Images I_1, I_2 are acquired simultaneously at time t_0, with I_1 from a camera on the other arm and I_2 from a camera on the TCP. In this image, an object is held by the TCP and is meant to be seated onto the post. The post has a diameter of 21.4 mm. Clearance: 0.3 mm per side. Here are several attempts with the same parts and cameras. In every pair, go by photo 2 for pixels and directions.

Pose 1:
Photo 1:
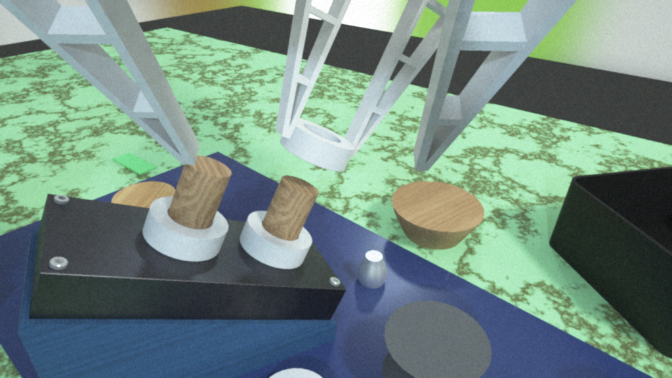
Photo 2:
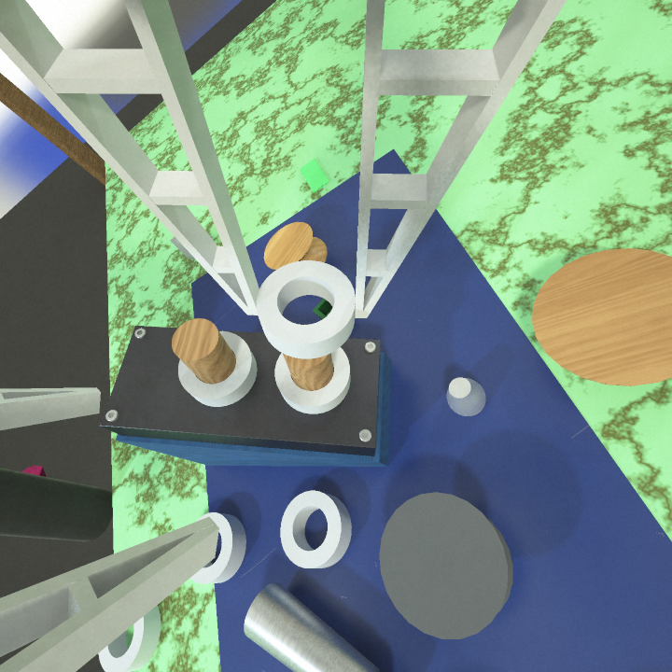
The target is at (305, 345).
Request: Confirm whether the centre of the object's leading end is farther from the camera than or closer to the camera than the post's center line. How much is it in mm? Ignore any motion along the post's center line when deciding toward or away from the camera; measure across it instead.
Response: Farther, 4.0 mm
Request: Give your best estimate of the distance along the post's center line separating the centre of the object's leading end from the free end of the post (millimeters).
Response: 16.5 mm

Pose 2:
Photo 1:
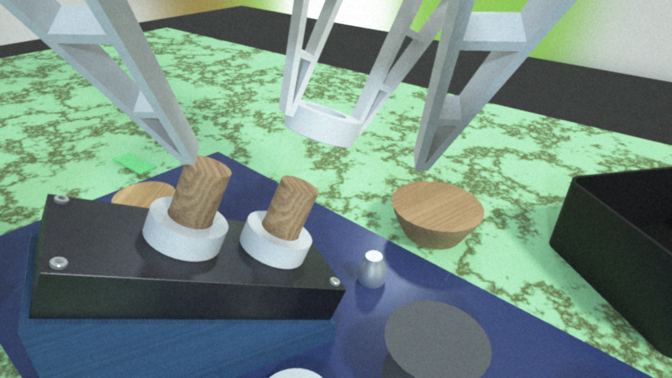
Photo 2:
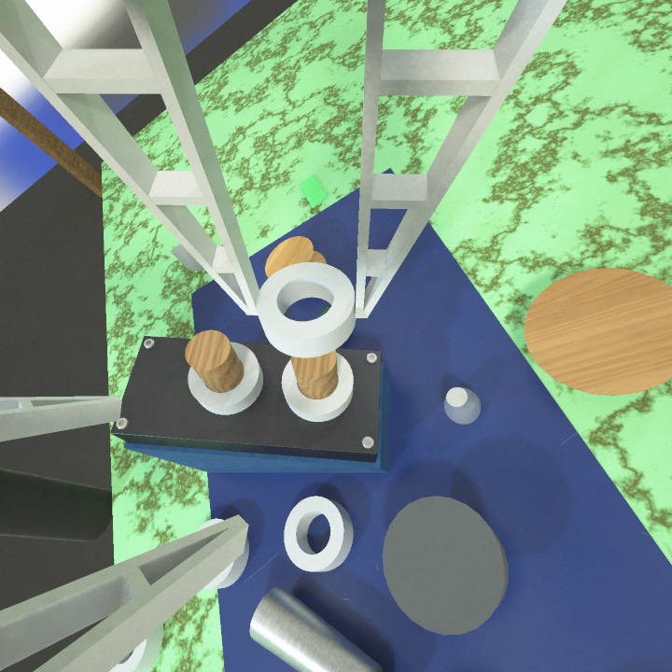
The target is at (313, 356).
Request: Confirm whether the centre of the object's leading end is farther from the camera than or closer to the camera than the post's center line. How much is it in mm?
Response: Farther, 3.7 mm
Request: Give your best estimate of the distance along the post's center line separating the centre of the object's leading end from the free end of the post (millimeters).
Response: 28.5 mm

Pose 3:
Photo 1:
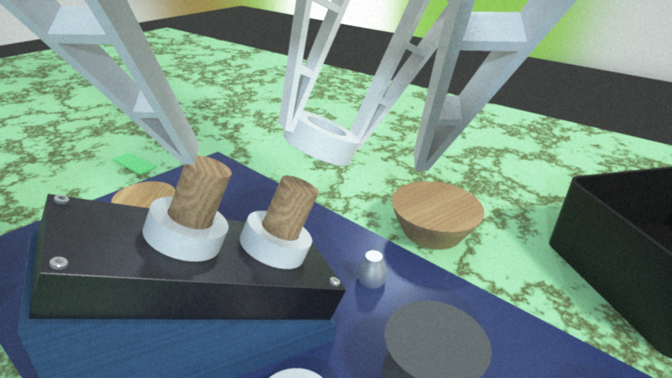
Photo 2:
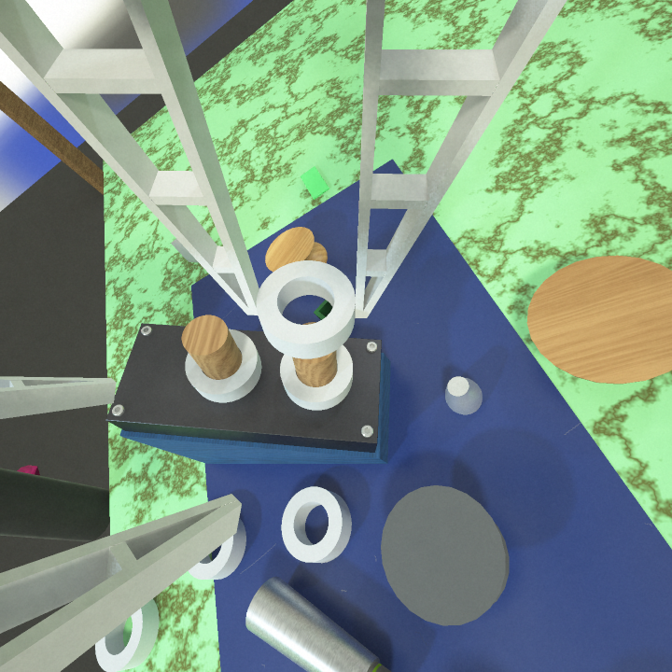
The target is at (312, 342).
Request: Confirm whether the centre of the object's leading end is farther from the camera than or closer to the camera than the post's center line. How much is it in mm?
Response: 0.0 mm
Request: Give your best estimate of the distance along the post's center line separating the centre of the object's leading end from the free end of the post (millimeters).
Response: 22.1 mm

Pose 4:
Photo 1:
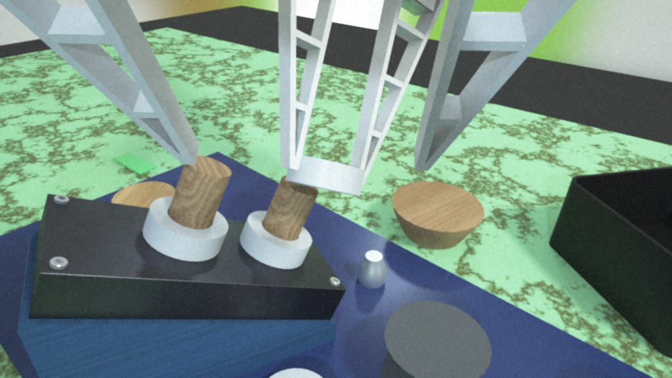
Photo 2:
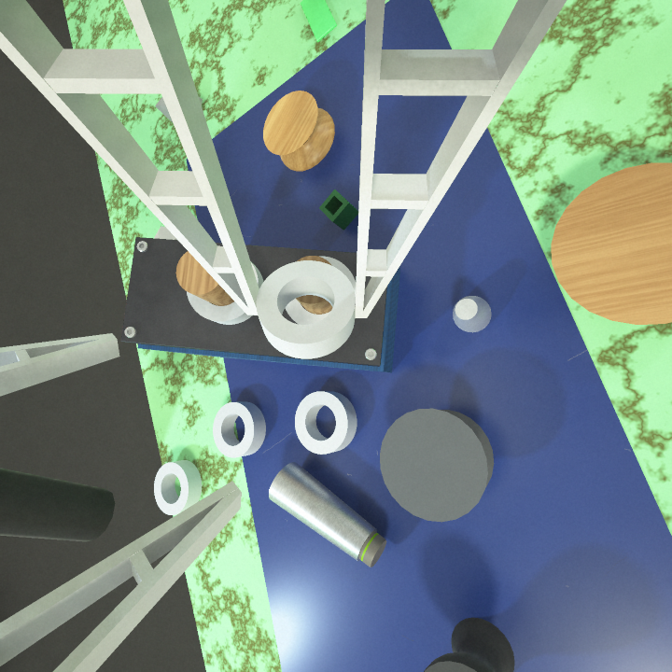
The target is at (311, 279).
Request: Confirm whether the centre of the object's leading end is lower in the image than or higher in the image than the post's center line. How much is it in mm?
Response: Lower, 17.6 mm
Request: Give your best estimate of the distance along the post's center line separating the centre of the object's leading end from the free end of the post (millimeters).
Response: 8.0 mm

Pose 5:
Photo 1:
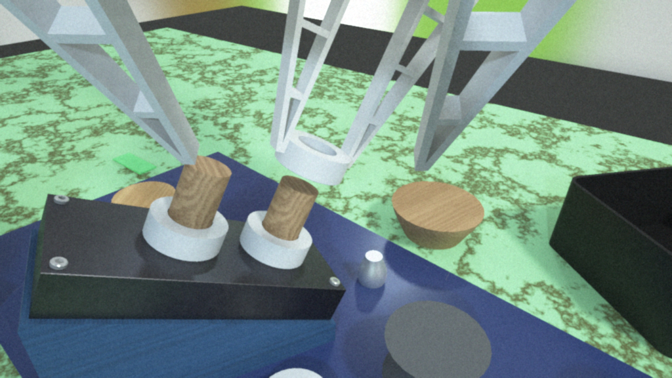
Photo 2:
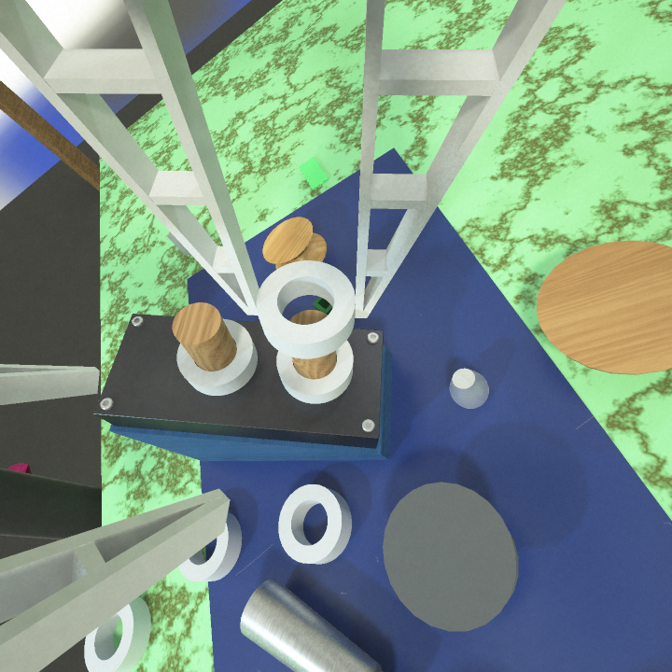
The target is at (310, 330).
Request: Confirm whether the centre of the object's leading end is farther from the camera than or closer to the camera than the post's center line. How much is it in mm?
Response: Farther, 0.3 mm
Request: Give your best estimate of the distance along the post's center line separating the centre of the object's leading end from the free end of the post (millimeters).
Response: 10.7 mm

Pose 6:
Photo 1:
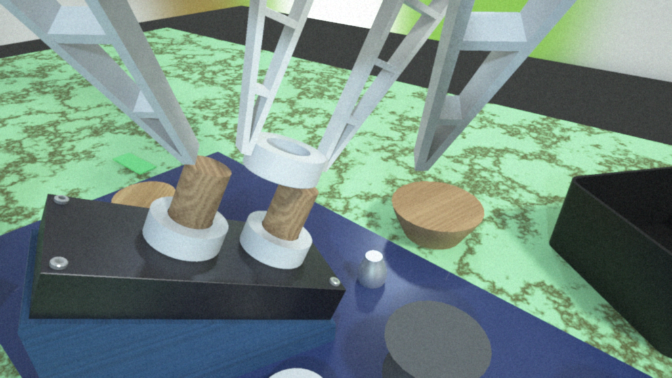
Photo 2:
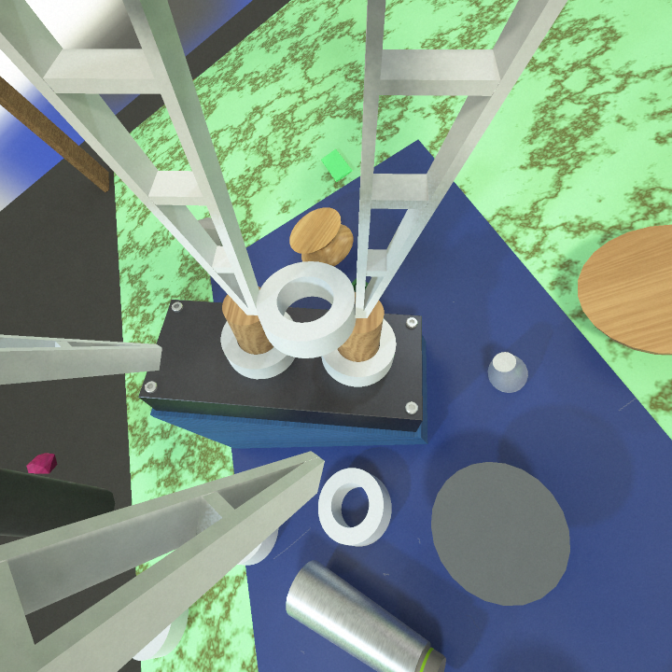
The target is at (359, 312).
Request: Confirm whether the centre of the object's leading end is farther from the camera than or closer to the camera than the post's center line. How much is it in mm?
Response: Closer, 7.5 mm
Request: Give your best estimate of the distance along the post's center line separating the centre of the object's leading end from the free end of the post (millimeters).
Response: 9.1 mm
